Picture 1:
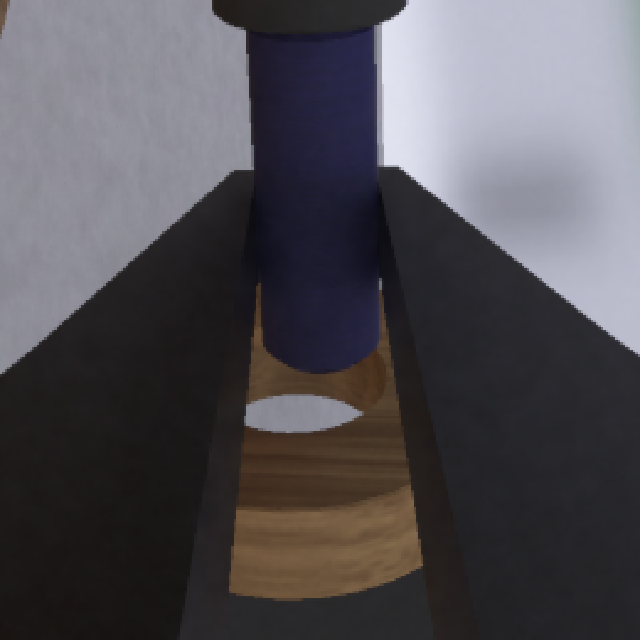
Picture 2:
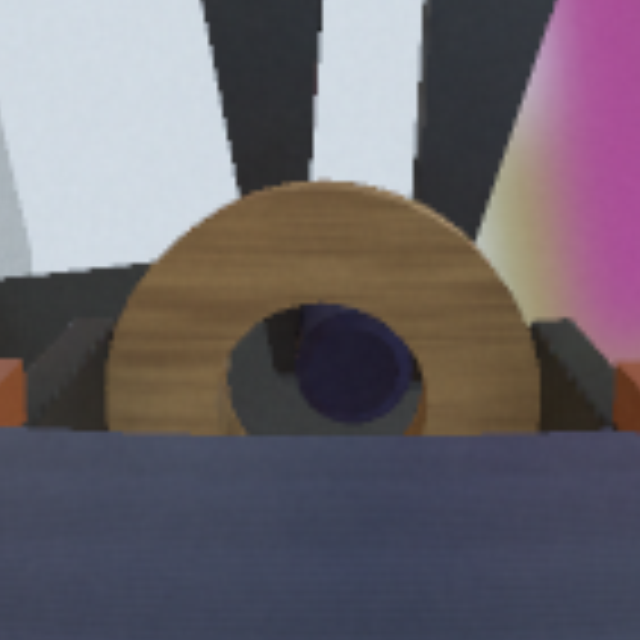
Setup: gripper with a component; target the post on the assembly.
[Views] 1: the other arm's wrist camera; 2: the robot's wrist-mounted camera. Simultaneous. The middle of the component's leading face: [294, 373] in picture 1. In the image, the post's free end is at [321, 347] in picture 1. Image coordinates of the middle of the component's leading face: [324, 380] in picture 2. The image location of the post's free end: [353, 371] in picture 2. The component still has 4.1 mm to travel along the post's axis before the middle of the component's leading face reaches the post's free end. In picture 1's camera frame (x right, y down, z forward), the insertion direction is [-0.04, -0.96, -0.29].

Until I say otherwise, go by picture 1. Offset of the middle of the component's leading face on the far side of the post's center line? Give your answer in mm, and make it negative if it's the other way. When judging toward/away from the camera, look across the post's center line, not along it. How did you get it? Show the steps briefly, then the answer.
Picture 1: leading end at [294, 373], post at [321, 347]
Picture 2: leading end at [324, 380], post at [353, 371]
Let g be the gap along the axis, d the offset away from picture 1's camera, and s the offset to the right in picture 1
s ≈ -3.8 mm
In picture 1 it looks 3.2 mm out along the axis: 0.84 g - 0.55 d - 0.01 s = 3.2
In picture 2 it looks 0.9 mm out along the axis: 0.25 g + 0.96 d + 0.14 s = 0.9
Solving: g = 4.1 mm, d = 0.4 mm
So: 0.4
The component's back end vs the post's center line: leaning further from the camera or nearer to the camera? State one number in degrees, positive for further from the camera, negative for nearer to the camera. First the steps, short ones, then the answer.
Leading end at [294, 373]
10 mm back along its center line: [295, 435]
If it were straight, that would be at [297, 435]
The difference has a component of 0.4 px nearer to the camera
At about 4.65 px/mm, that's 0.4 / 4.65 = 0.1 mm
Its back end leans asin(0.1 / 10) = 1° that way, so its leading end points further from the camera
So: -1
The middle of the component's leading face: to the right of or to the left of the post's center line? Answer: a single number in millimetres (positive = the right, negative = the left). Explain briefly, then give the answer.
Leading end at [294, 373], post at [321, 347]
Gap along the axis ≈ 4.1 mm
Pushed straight on, it lands at [293, 346]
Its miss has a component of 28.1 px to the left
Scale that way ≈ 7.39 px/mm
Offset = 28.1 / 7.39 = 3.8 mm
So: -3.8
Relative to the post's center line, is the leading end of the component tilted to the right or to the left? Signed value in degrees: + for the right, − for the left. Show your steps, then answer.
Leading end at [294, 373]
10 mm back along its center line: [295, 435]
If it were straight, that would be at [297, 435]
The difference has a component of 1.5 px to the left
At about 7.17 px/mm, that's 1.5 / 7.17 = 0.2 mm
Its back end leans asin(0.2 / 10) = 1° that way, so its leading end points to the right
So: 1
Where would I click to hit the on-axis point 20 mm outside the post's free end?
[325, 471]
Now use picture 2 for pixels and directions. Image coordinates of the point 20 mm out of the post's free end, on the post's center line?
[356, 413]
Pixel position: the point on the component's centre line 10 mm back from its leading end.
[322, 400]
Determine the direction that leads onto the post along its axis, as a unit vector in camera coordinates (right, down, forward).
[0.00, 0.02, 1.00]
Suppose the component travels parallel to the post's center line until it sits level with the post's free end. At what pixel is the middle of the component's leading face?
[324, 372]
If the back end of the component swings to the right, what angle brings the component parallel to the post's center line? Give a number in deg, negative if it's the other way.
1
